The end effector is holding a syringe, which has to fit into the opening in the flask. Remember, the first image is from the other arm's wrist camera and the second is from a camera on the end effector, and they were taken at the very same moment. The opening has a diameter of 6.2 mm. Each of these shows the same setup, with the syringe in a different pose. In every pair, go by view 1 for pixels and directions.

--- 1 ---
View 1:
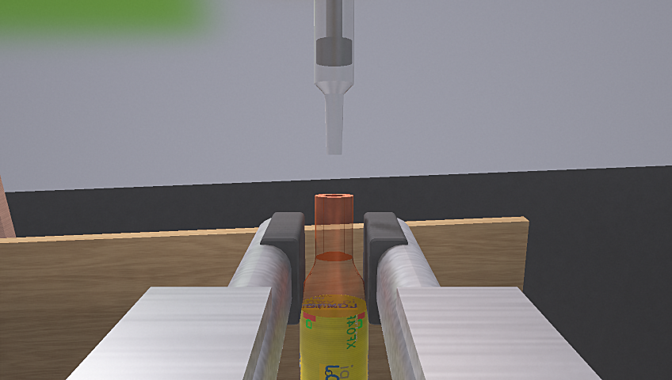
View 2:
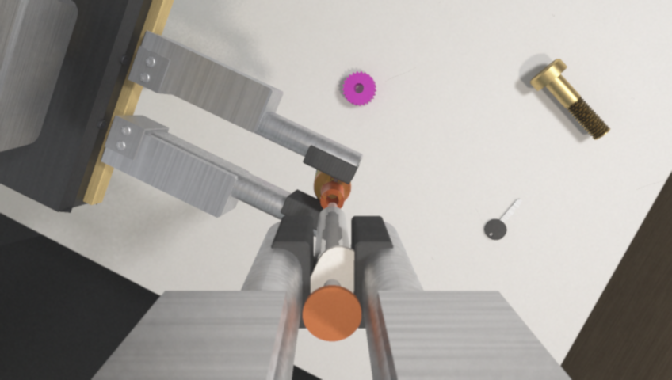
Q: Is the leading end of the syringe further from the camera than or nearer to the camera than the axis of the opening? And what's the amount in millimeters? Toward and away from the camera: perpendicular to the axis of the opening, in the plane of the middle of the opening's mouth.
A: 0 mm

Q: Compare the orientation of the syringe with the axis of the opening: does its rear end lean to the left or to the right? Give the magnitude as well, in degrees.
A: 0.0°

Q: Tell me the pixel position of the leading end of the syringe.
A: (334, 154)

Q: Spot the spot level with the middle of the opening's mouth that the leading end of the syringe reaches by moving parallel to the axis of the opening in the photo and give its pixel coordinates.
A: (334, 195)

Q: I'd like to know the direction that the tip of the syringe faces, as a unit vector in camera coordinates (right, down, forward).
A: [0.00, 1.00, 0.08]

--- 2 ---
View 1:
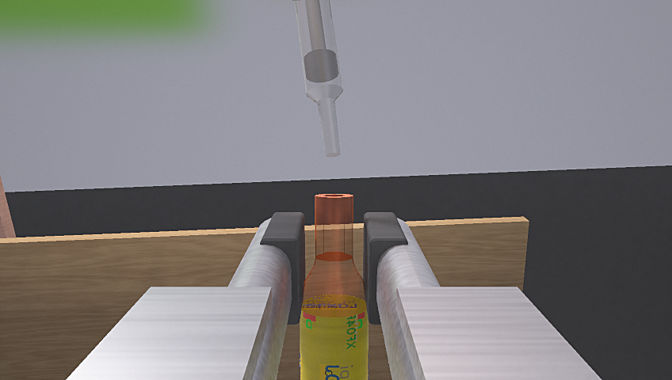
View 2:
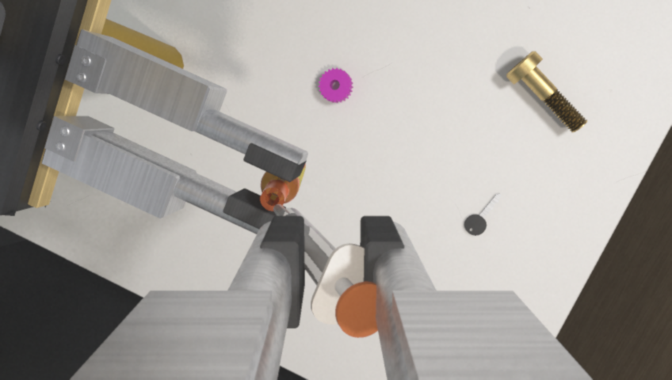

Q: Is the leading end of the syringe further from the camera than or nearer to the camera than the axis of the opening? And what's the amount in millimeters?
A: further, 4 mm

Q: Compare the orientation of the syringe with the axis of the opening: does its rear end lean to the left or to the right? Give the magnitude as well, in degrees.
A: left, 7.4°

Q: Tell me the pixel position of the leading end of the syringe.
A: (333, 154)

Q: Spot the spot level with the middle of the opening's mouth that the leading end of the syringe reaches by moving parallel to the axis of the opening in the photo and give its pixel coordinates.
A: (333, 194)

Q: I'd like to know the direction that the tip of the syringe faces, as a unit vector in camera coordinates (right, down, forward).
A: [0.13, 0.97, -0.21]

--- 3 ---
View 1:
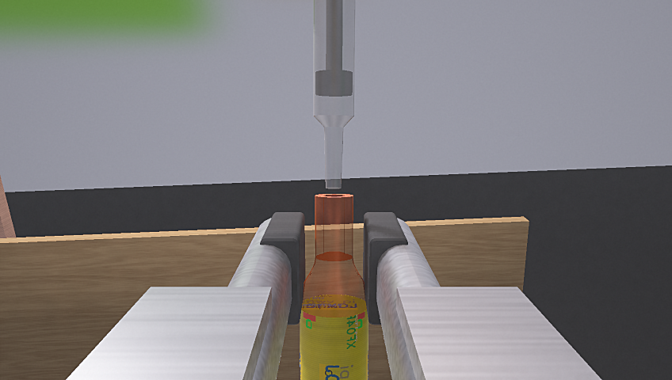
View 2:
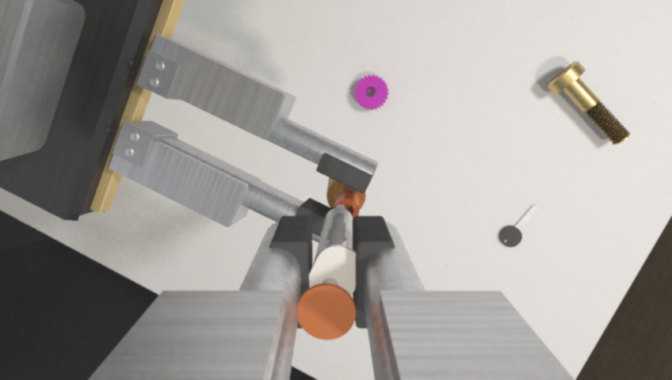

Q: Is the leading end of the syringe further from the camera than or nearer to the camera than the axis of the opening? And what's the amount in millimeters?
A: nearer, 3 mm

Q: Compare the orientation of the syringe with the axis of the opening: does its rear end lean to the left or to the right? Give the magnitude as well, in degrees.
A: right, 0.3°

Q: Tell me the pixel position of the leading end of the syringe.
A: (333, 188)

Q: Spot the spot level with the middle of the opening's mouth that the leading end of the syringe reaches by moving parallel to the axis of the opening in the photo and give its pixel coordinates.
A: (333, 196)

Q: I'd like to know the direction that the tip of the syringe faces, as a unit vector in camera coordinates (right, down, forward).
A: [-0.01, 0.99, 0.12]
